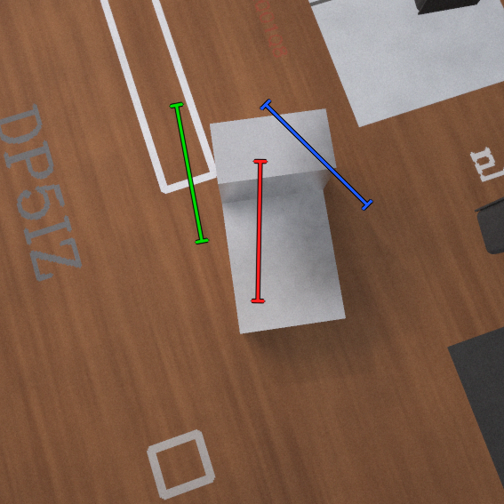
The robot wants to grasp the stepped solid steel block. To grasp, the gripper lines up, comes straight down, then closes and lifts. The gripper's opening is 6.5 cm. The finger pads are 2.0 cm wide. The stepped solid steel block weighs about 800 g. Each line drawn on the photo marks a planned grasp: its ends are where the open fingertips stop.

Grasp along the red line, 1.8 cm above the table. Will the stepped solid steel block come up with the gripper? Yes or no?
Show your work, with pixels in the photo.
Open fingertips: [257, 300] and [260, 161]
Way in: a finger hits the stepped solid steel block at [241, 120].
Answer: No
